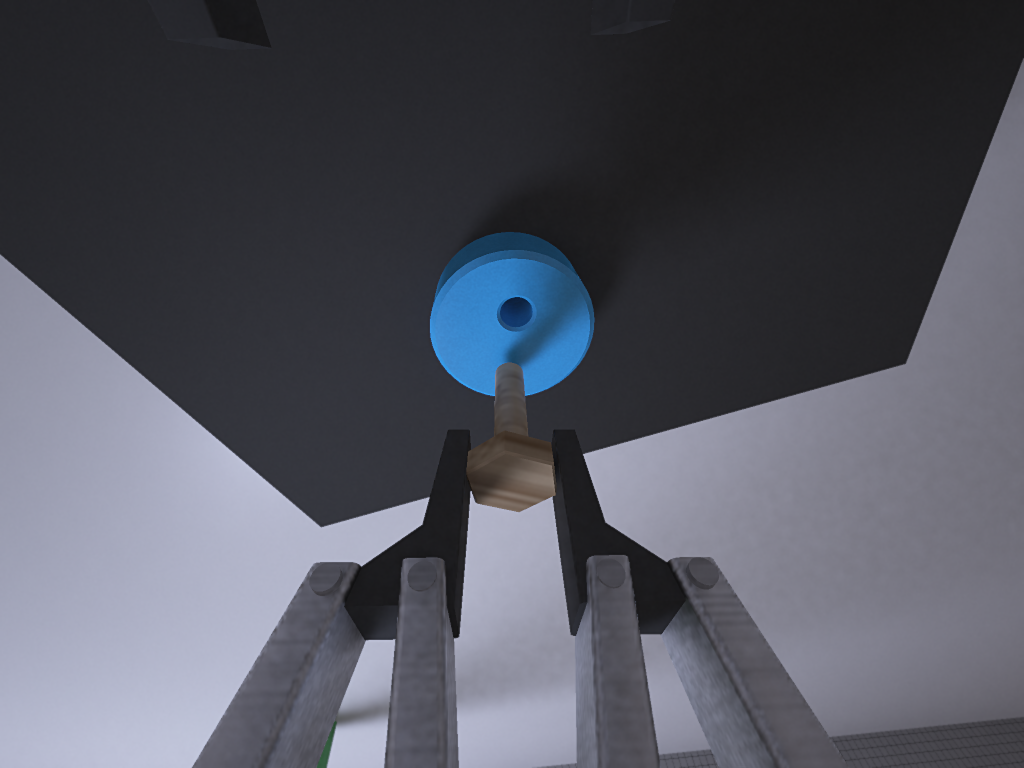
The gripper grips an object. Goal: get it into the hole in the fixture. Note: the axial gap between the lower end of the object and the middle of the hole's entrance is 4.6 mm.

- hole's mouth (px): [516, 314]
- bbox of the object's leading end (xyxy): [495, 362, 523, 385]
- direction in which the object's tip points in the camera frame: [-0.02, -0.62, 0.79]
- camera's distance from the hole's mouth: 11.0 cm
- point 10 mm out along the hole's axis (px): [519, 330]
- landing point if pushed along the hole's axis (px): [508, 365]
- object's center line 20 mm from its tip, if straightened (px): [514, 417]
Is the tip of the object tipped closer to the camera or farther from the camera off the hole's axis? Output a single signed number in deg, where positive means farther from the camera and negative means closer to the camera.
-1.2
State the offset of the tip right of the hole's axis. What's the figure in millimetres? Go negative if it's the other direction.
-4.8
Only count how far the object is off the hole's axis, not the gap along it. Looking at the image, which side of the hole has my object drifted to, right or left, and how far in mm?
Left, 4.8 mm
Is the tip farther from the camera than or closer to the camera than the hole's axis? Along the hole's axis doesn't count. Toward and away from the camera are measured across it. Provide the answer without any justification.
farther
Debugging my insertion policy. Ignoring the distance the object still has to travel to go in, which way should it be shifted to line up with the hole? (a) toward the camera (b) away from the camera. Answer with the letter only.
a
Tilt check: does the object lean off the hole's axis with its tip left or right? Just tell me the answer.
right
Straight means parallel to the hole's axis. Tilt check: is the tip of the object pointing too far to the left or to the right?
right
